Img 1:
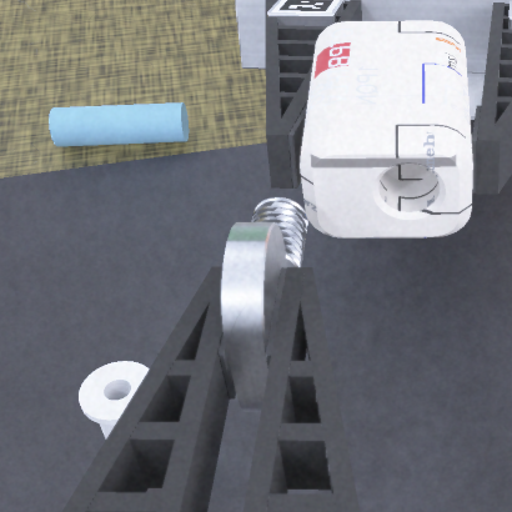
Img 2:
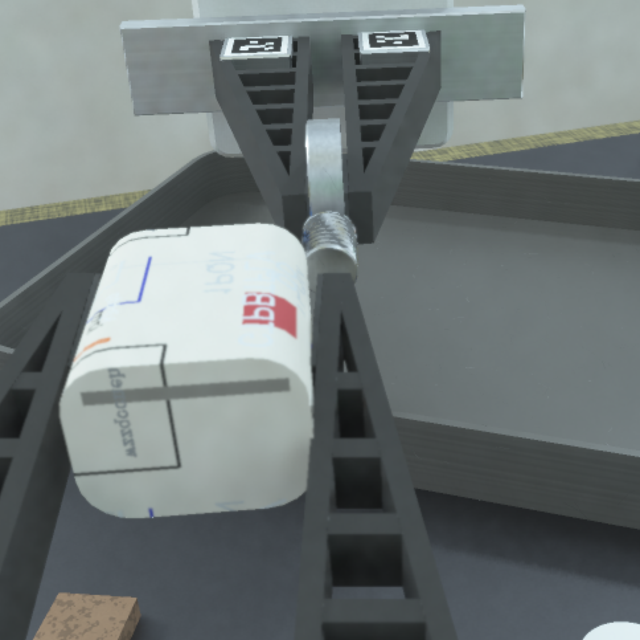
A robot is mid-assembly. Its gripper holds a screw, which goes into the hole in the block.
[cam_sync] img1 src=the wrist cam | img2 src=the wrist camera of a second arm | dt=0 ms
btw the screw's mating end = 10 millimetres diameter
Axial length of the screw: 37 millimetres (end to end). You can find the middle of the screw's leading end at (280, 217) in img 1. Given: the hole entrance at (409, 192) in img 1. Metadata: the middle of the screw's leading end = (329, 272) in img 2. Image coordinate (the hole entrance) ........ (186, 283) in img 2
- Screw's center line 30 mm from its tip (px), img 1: (257, 341)
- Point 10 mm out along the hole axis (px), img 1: (408, 228)
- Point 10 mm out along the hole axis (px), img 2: (192, 254)
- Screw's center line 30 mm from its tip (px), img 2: (328, 197)
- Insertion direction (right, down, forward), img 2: [0.09, 0.52, -0.85]
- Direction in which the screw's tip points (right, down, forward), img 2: [0.07, 0.53, -0.85]
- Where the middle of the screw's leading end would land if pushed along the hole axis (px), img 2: (330, 284)
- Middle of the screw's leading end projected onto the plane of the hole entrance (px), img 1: (283, 201)
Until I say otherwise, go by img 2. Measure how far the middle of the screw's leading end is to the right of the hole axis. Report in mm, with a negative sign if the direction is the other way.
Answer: 23
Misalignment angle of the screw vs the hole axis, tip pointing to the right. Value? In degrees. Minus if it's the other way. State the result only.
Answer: -1
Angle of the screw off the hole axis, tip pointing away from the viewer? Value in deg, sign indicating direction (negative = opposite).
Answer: 1
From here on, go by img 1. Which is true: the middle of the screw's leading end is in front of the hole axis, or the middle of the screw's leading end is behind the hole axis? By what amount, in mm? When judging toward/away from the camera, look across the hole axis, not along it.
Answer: Behind, 5 mm
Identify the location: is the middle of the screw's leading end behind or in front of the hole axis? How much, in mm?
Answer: Behind, 5 mm
